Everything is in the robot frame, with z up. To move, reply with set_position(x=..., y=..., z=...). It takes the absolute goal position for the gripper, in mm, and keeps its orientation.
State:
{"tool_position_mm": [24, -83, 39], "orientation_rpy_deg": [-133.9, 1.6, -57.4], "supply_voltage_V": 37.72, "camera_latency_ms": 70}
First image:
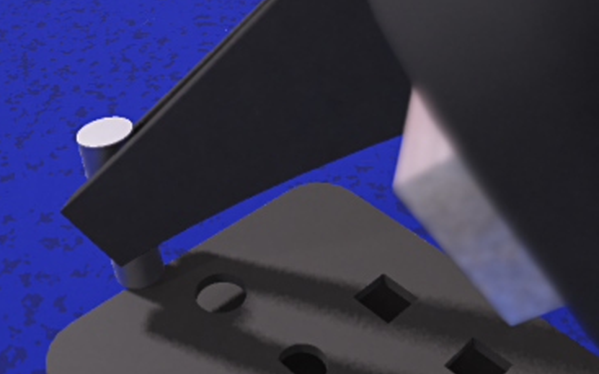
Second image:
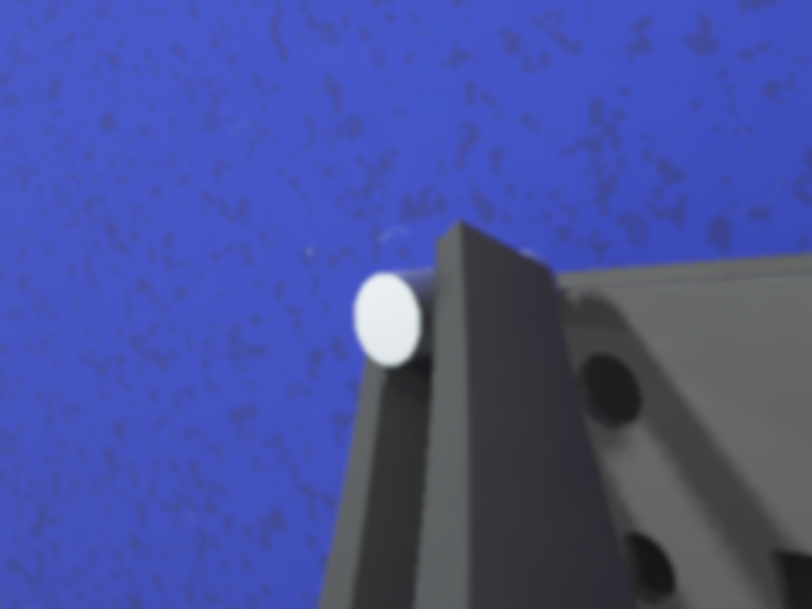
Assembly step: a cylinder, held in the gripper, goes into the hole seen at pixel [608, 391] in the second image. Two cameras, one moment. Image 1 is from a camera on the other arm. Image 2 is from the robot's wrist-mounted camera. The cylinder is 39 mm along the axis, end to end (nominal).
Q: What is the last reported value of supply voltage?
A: 37.72 V
